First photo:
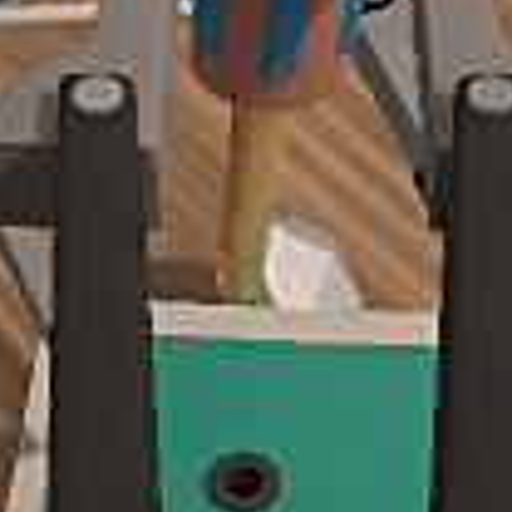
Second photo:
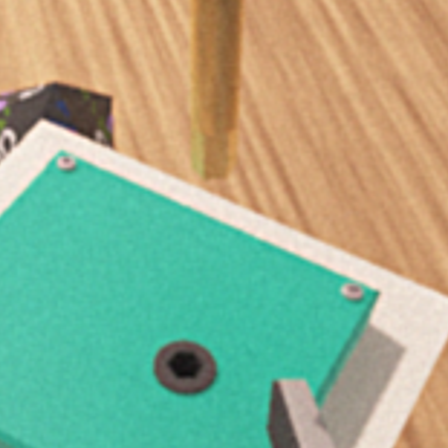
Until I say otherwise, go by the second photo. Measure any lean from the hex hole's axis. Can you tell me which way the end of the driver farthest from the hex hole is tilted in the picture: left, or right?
Left
